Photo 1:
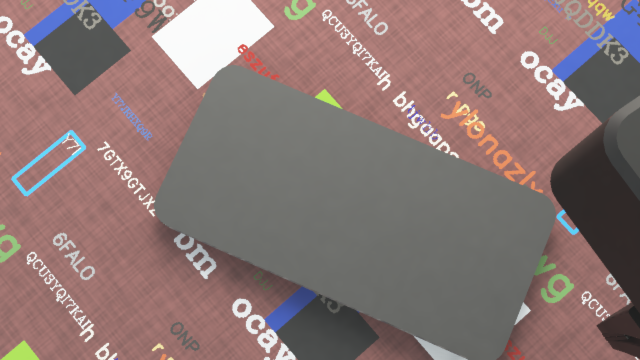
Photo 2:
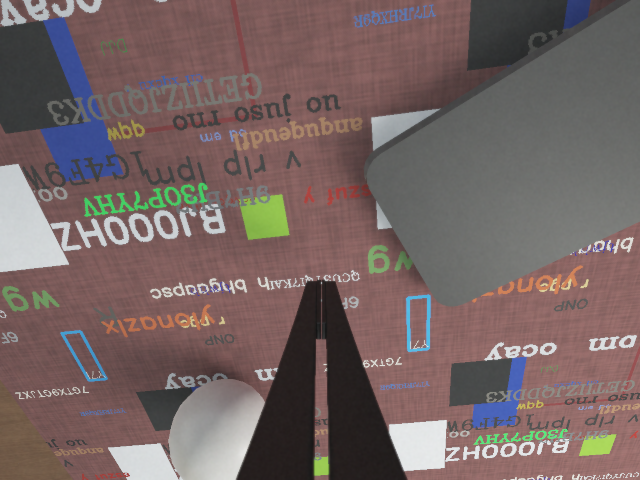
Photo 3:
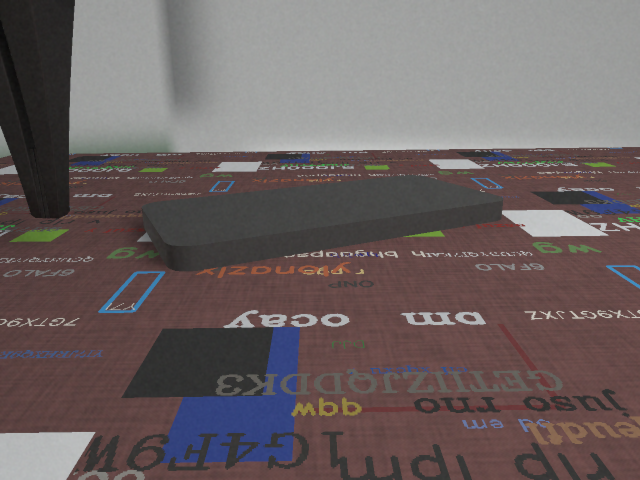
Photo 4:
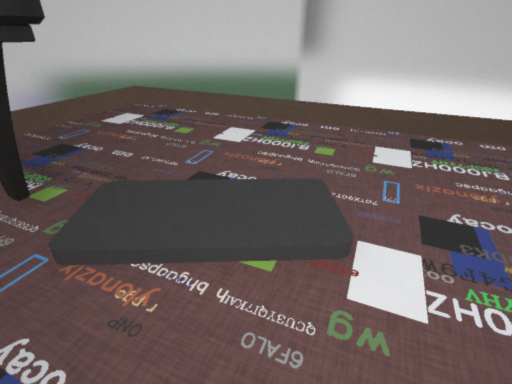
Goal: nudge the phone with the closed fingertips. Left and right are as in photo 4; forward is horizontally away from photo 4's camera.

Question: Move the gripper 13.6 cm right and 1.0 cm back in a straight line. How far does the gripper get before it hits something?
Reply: All the way
